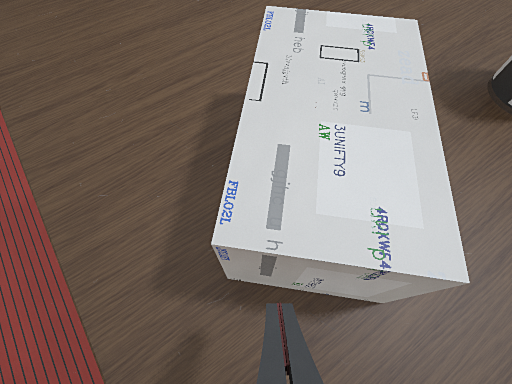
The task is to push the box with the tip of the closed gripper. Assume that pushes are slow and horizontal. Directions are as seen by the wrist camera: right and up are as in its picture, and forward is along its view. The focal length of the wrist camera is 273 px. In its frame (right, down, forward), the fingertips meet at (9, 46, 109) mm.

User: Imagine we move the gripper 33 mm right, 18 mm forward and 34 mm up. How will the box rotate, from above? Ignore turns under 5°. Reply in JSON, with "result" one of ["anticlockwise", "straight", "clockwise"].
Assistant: {"result": "anticlockwise"}

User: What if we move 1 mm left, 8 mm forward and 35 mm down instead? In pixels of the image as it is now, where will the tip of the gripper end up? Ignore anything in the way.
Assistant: (274, 380)

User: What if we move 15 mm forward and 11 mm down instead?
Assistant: (276, 318)
